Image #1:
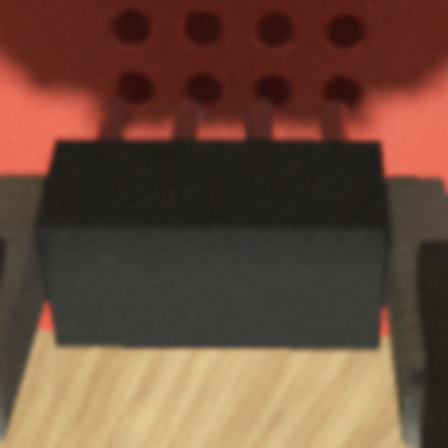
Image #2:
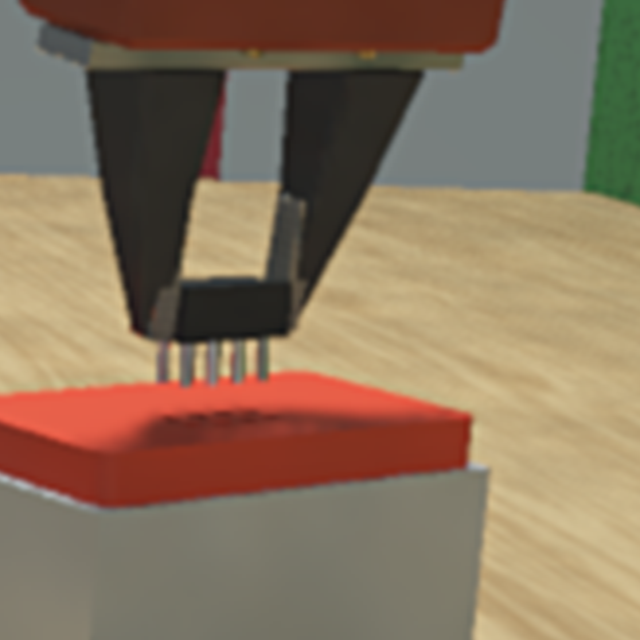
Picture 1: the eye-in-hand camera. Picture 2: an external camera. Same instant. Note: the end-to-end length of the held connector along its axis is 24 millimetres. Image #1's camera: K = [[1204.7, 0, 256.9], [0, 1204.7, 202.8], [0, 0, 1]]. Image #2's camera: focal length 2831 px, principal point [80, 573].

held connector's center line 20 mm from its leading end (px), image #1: [216, 262]
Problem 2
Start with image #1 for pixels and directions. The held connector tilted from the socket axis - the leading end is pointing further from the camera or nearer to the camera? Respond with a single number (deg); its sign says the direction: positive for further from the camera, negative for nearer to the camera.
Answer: -3.5
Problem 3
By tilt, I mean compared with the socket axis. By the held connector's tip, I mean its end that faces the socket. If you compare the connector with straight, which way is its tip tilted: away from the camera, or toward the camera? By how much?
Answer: Toward the camera, 3.5 degrees
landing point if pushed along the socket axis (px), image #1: [227, 104]
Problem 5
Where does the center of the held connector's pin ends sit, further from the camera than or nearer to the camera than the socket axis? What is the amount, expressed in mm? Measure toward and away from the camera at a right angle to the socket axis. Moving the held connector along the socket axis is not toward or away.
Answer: further, 5.7 mm
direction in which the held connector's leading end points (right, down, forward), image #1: [0.02, -0.65, 0.76]
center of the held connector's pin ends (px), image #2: [212, 382]
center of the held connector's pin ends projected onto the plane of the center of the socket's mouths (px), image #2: [210, 412]
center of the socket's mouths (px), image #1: [238, 62]
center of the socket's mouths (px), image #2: [221, 417]
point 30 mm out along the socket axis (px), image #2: [231, 291]
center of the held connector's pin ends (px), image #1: [224, 139]
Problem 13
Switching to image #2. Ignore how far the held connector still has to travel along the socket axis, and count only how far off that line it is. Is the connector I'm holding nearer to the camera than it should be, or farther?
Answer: It's farther than it should be.
